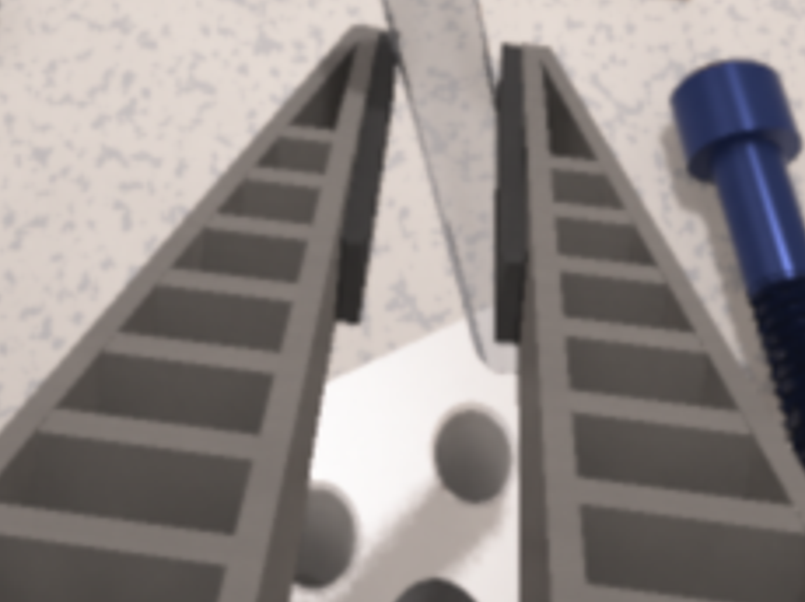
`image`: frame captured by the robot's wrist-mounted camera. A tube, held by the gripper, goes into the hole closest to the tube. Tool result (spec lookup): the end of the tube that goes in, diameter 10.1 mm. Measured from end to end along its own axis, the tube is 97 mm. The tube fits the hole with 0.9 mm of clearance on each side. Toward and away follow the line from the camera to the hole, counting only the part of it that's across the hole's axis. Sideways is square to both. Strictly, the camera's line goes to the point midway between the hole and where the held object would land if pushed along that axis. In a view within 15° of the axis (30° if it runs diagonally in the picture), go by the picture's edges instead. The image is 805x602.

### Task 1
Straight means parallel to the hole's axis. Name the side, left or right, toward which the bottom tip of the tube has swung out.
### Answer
right

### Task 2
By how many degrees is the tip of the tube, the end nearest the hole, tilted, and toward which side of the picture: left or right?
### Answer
14.1° to the right

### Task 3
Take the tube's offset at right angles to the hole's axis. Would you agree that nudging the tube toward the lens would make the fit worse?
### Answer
No

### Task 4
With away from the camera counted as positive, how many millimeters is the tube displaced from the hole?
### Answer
4 mm
